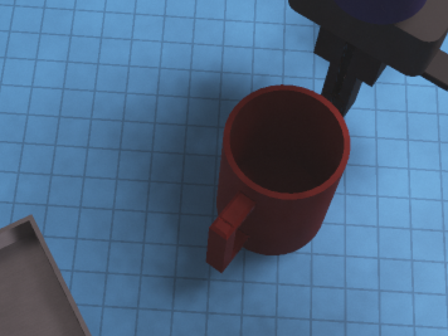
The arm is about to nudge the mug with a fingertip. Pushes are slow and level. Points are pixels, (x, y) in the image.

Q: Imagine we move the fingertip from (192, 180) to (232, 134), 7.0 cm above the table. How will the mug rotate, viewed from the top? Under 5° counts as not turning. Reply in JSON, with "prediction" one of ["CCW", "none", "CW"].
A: {"prediction": "CW"}
